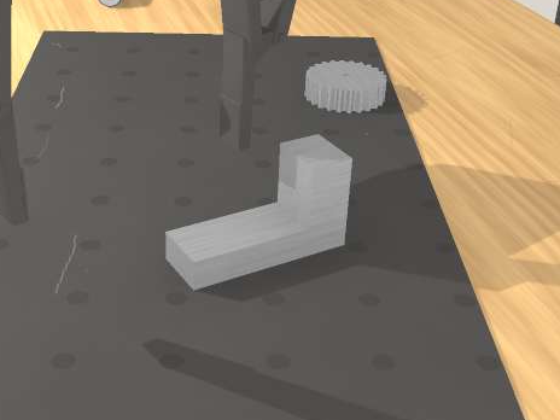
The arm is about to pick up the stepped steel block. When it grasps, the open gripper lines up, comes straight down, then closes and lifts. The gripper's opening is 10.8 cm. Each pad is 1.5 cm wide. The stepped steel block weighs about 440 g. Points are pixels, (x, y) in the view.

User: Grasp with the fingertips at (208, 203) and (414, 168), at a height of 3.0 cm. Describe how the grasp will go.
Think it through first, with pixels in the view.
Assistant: Way in: clear.
The fingers overlap it by 1.8 cm from their tips.
Width at the pads: 2.3 cm
Once gripped, the pads press on it head-on.
Weight: about 440 g
Center of mass: (277, 217), 1.9 cm horizontally from the middle of where it's gripped
The pads can hold that.
Answer: It's held firmly, and lifts cleanly.
